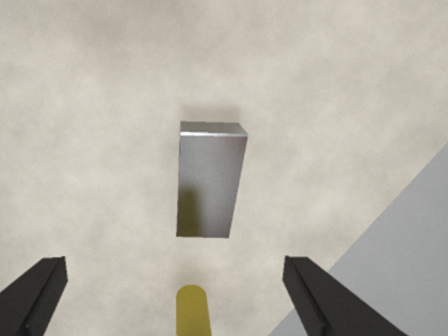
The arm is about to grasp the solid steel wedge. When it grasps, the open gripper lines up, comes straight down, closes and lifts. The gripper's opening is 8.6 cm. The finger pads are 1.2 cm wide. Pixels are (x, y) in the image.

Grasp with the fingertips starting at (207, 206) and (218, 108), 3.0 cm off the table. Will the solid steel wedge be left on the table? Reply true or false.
true
